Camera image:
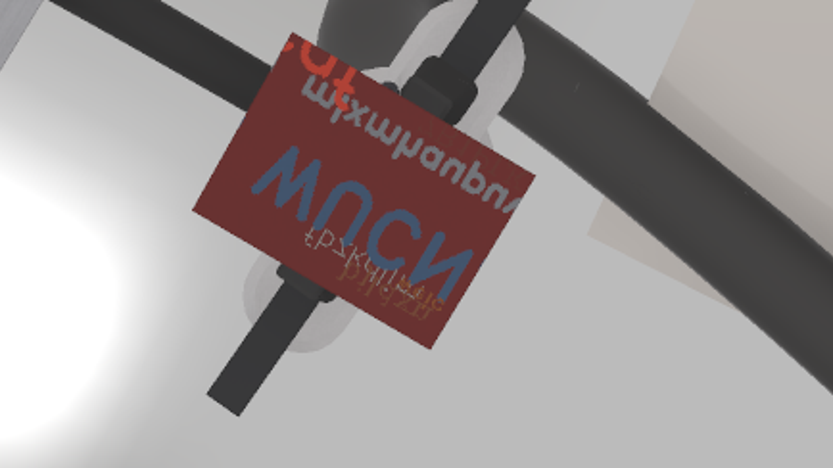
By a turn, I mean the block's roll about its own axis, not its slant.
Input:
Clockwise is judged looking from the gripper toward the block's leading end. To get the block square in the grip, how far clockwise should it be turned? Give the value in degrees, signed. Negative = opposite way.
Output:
-5
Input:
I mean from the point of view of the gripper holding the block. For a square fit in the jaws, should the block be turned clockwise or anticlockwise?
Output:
anticlockwise
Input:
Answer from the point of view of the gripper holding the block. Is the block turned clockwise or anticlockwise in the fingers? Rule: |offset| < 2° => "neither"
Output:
clockwise
